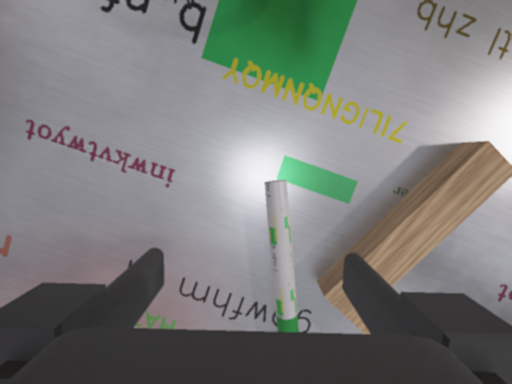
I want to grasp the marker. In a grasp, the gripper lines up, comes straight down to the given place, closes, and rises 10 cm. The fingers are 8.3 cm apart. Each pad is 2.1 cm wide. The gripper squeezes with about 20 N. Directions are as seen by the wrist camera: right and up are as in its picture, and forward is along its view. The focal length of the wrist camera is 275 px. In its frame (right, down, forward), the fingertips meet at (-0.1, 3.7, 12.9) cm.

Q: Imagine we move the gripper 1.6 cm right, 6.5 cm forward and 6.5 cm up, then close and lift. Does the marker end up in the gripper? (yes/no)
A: no
